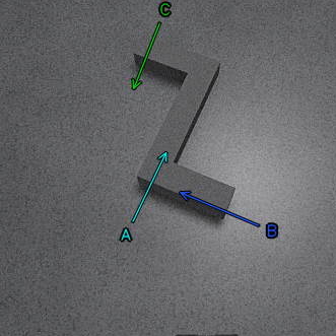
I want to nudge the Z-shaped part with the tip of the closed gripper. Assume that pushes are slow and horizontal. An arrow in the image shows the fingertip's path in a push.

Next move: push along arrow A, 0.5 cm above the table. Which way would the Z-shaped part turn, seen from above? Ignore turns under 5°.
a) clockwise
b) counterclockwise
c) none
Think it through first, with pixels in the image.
The push goes from [132, 221] to [166, 152].
In the image, it goes mostly up.
The center of mass is at [180, 121].
The push's line passes through the center of mass.
Pushing up, through the center of mass, slides it with almost no turn.
Answer: c
